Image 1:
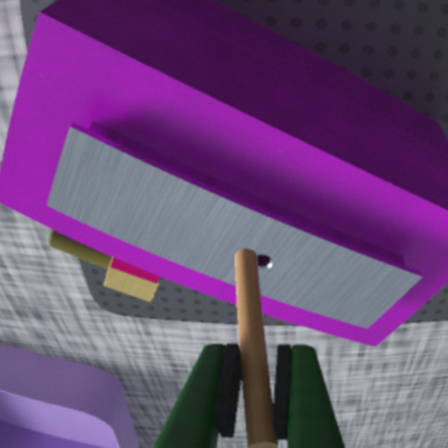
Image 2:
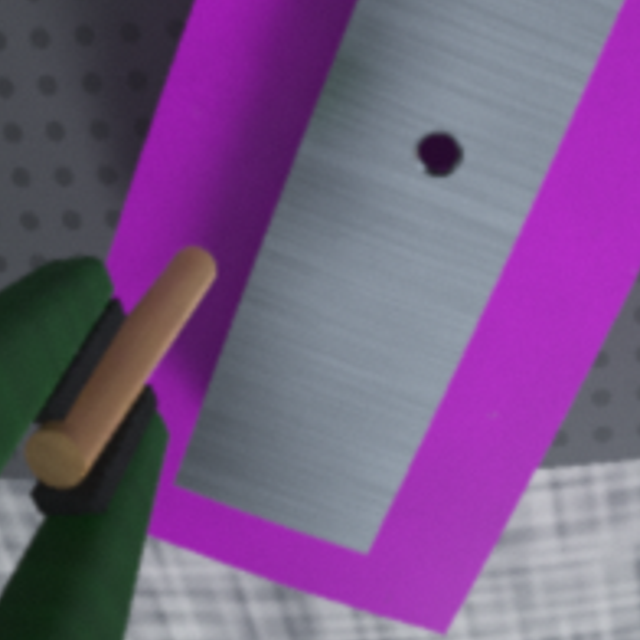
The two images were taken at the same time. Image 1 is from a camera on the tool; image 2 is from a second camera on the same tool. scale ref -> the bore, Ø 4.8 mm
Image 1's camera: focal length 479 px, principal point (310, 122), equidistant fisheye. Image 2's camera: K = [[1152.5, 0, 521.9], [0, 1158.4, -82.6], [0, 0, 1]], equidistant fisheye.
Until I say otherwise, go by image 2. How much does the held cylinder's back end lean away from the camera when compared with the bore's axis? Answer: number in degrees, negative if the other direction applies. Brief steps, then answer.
Tip at (194, 267)
30 mm back along its center line: (100, 396)
If it were straight, that would be at (112, 430)
The difference has a component of 27.0 px closer to the camera
At about 10.38 px/mm, that's 27.0 / 10.38 = 2.6 mm
Its back end leans asin(2.6 / 30) = 5° that way, so its tip points farther from the camera
Answer: -5
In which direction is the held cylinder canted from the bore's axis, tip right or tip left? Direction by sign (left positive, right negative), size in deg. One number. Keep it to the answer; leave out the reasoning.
-3
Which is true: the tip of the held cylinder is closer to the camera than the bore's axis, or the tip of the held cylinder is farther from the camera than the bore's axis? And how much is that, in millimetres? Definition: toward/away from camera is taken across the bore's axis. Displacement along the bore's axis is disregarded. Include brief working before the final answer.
Image 2: tip at (194, 267), bore at (438, 153)
Image 1: tip at (245, 256), bore at (262, 262)
Let g be the gap along the axis, d the offset away from image 2's camera, and s the offset to the right in image 2
s ≈ -21.3 mm
In image 2 it looks 13.2 mm out along the axis: 0.34 g + 0.91 d + 0.22 s = 13.2
In image 1 it looks -0.9 mm out along the axis: 0.72 g - 0.25 d + 0.64 s = -0.9
Solving: g = 21.7 mm, d = 11.5 mm
Answer: Farther, 11.5 mm
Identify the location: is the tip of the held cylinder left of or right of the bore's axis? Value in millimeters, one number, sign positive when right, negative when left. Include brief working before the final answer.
Tip at (194, 267), bore at (438, 153)
Gap along the axis ≈ 21.6 mm
Pushed straight in, it lands at (234, 188)
Its miss has a component of 185.8 px left
Scale that way ≈ 8.72 px/mm
Offset = 185.8 / 8.72 = 21.3 mm
Answer: -21.3
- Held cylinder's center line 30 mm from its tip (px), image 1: (256, 389)
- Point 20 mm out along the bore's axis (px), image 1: (260, 322)
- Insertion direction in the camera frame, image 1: [-0.05, -0.50, 0.87]
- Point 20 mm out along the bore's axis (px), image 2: (434, 222)
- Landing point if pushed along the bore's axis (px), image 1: (251, 190)
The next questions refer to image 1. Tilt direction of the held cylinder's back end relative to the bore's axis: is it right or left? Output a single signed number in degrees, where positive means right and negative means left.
6
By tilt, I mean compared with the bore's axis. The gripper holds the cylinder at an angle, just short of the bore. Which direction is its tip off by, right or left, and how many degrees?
Left, 6 degrees
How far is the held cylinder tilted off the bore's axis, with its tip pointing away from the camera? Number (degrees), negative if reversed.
1
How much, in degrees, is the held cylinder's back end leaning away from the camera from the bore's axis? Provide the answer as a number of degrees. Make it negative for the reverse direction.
-1
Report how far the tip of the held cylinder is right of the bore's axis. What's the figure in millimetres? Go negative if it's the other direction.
-3.7
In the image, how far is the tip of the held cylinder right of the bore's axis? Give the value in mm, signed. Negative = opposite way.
-3.7
